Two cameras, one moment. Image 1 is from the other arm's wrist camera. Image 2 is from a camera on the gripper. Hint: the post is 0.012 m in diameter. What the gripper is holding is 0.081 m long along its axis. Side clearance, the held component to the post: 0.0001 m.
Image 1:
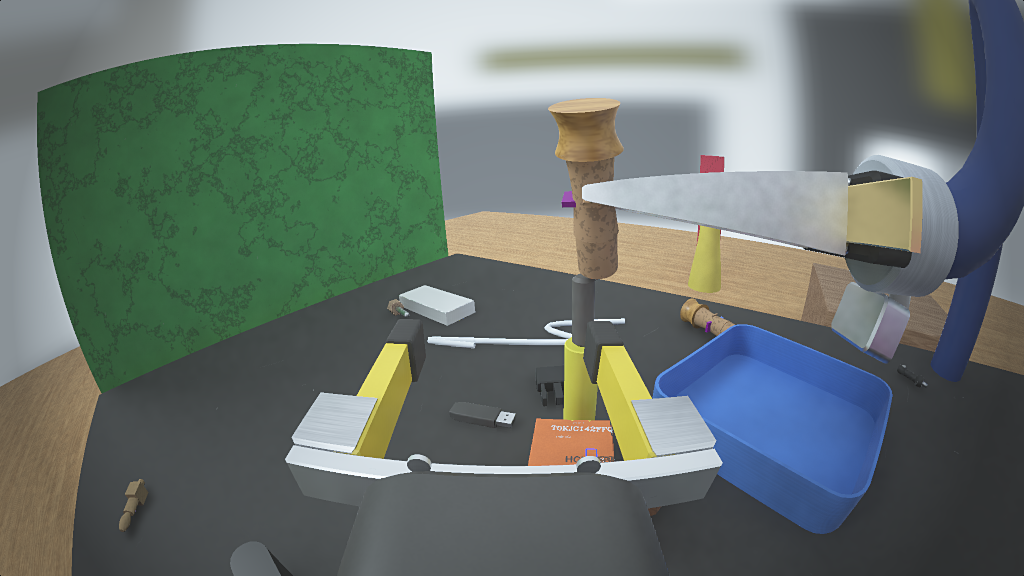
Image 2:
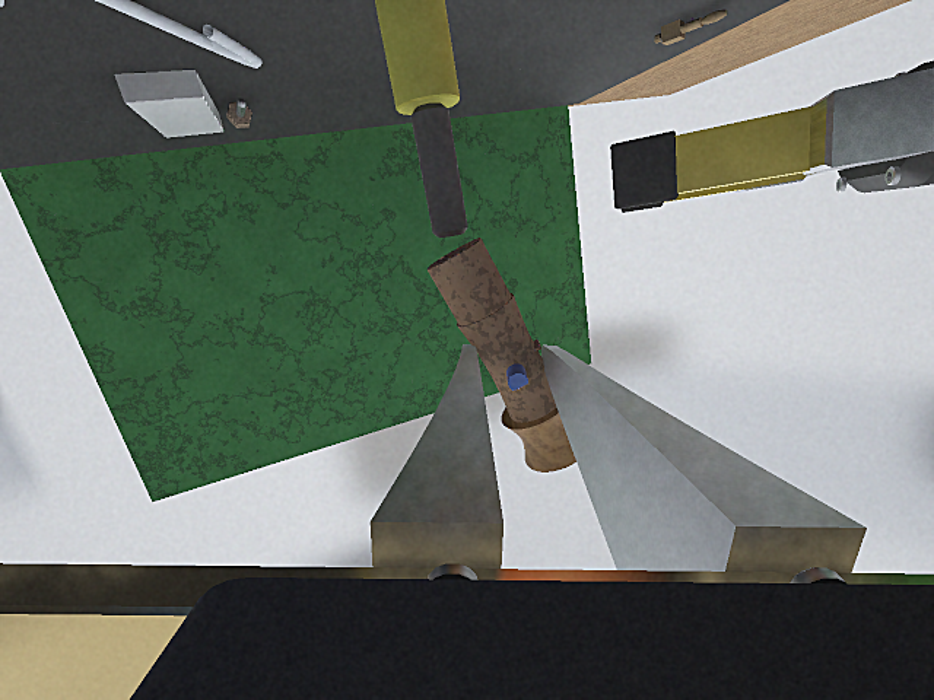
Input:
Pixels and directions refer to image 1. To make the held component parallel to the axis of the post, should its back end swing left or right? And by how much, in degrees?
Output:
3 degrees right
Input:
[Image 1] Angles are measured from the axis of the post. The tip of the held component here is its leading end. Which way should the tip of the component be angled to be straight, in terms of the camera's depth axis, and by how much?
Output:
Toward the camera, 19°
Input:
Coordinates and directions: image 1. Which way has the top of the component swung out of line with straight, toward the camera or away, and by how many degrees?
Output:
Toward the camera, 19°
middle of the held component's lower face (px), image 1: (598, 267)
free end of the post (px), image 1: (583, 276)
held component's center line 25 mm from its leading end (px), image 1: (595, 224)
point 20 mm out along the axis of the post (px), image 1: (583, 238)
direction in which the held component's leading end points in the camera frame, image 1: [0.18, 0.77, 0.62]
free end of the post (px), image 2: (451, 235)
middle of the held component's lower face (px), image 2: (453, 253)
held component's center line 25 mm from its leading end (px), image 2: (489, 318)
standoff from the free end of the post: 5.1 mm
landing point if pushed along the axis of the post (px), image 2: (450, 237)
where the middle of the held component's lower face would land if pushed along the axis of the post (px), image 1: (597, 276)
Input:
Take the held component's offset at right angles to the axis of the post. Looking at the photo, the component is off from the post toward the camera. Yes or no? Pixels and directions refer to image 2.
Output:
Yes
